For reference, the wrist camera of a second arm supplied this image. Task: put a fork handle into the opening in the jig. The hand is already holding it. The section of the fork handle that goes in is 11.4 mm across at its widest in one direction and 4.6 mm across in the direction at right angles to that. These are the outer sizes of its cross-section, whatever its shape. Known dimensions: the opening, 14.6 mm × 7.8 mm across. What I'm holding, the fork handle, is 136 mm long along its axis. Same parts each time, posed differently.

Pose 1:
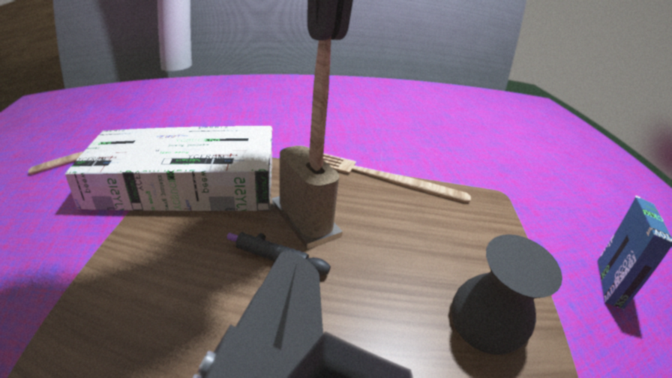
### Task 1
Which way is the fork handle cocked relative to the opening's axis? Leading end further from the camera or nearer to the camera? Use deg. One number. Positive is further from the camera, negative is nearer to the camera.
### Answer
0

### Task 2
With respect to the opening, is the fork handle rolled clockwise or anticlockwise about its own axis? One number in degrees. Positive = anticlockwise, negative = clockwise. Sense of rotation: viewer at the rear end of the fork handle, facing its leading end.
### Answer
0

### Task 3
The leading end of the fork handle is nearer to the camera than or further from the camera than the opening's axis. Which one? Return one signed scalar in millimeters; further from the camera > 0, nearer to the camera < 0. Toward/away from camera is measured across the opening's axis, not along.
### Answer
0.0

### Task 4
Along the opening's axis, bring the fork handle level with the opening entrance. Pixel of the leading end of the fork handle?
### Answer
(315, 168)

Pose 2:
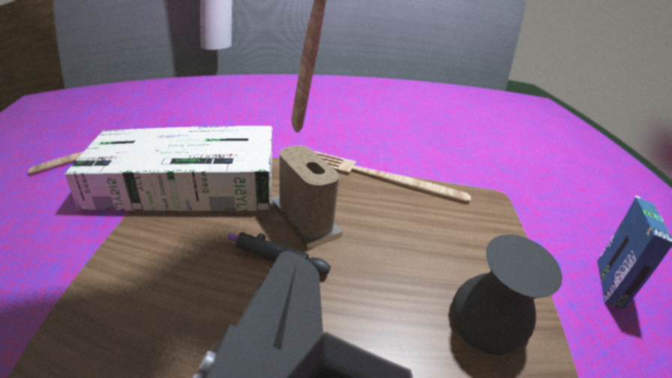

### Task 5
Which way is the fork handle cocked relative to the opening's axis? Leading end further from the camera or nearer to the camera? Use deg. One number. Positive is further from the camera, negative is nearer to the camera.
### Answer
+4

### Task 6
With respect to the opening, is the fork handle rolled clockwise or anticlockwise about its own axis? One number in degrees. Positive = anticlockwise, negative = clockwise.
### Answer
-10

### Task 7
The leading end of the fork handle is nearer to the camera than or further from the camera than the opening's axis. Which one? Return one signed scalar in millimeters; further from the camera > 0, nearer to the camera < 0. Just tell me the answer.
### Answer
-0.9

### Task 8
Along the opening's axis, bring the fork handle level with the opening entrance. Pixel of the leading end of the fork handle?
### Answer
(294, 167)

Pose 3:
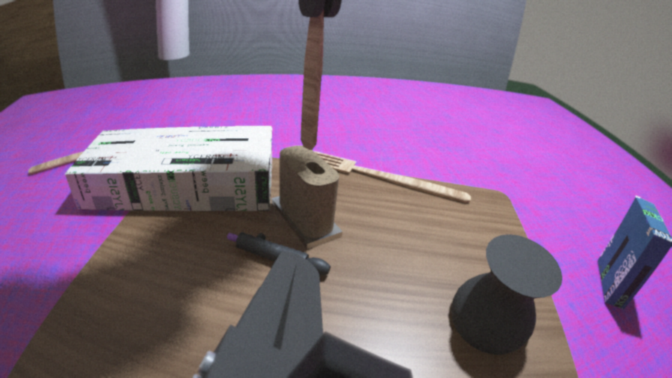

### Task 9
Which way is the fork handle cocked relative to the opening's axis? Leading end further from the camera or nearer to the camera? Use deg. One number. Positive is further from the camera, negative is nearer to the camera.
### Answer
0

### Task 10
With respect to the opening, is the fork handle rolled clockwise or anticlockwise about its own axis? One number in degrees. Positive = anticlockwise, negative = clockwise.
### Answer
+16

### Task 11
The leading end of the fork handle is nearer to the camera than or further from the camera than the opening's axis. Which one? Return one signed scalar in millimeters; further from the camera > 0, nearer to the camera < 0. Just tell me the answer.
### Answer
+4.1

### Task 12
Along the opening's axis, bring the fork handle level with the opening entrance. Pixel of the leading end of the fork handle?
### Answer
(307, 163)

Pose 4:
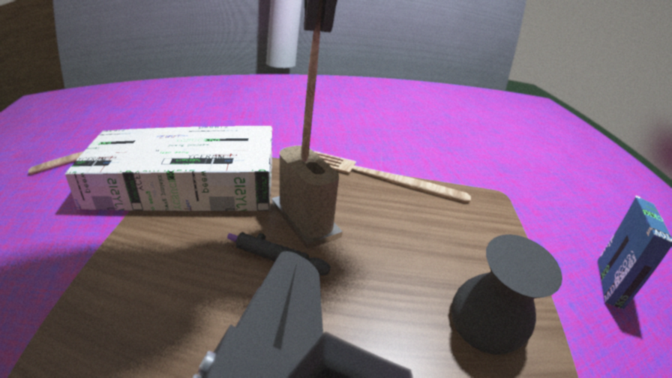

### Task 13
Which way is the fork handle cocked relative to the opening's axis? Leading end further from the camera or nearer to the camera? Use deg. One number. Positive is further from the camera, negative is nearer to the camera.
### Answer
-2

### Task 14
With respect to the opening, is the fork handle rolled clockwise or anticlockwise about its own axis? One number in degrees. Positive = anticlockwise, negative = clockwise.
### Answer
-29

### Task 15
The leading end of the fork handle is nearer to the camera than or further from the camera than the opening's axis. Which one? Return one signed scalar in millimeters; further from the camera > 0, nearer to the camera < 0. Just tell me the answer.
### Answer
+4.7

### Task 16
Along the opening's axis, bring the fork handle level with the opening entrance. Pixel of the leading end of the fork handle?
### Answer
(304, 163)

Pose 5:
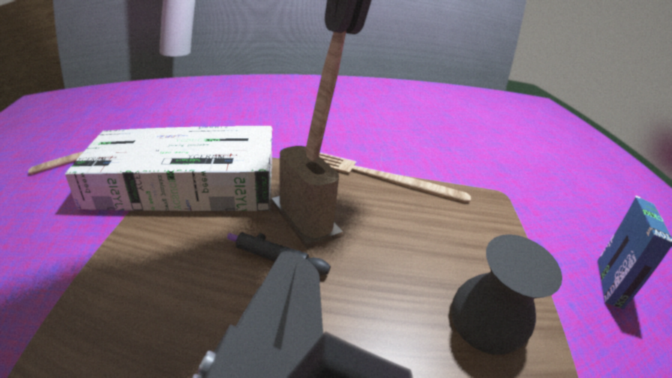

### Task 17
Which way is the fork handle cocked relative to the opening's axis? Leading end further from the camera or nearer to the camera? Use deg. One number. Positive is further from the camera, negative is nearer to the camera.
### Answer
-5

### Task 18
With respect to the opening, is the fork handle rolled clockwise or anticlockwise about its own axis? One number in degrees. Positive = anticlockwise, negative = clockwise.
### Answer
+2

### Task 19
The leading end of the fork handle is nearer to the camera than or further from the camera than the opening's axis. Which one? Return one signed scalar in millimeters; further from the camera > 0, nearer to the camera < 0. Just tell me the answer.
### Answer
+4.5

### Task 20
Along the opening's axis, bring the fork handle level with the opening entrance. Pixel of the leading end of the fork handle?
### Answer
(310, 163)

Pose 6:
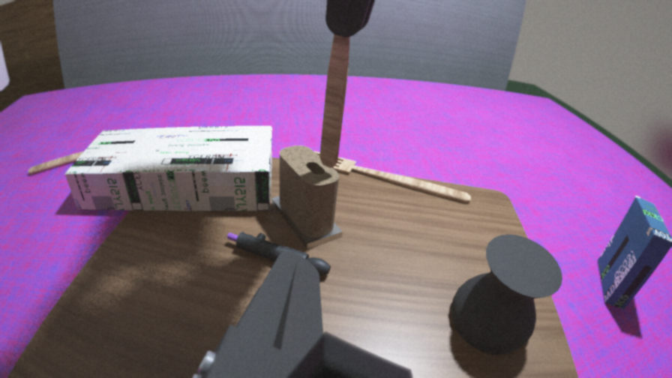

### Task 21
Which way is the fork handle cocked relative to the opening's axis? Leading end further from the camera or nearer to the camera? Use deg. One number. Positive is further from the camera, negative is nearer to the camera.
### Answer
0

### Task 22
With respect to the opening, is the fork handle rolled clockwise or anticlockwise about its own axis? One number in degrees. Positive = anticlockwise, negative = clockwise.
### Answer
+24

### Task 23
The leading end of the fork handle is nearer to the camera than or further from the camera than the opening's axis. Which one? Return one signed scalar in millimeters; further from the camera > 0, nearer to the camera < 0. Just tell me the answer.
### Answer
-3.4

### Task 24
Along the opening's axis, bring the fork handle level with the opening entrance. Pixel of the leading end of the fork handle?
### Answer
(327, 172)

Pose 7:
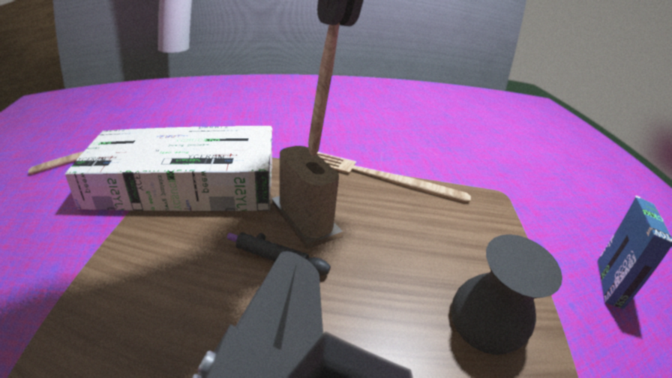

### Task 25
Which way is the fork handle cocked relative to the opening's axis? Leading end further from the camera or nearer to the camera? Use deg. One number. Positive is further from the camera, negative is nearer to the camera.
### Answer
0

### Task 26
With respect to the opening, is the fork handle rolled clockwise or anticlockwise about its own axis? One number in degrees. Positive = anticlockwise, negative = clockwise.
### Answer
-14

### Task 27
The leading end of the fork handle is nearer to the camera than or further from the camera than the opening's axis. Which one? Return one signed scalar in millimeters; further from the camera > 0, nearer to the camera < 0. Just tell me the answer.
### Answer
+3.5

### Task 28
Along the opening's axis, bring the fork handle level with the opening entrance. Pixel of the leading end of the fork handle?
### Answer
(311, 164)

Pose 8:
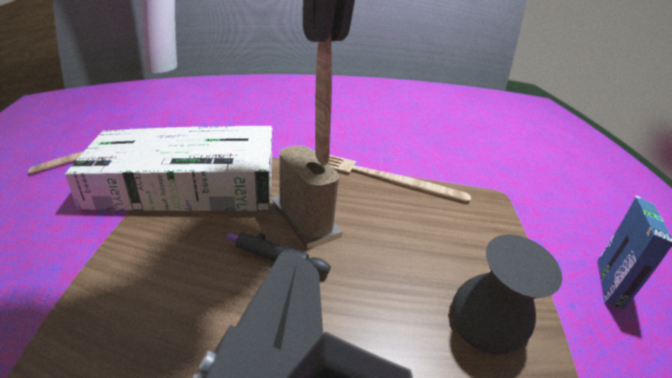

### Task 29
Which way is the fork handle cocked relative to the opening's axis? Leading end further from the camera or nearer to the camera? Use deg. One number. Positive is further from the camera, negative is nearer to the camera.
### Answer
+10

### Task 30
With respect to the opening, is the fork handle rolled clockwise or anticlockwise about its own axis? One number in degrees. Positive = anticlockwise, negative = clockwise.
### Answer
+3

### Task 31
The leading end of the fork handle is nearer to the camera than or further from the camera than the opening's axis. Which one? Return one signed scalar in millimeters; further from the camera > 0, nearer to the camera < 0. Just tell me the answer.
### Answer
+3.1

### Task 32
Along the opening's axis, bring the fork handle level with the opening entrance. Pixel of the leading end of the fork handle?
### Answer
(321, 165)
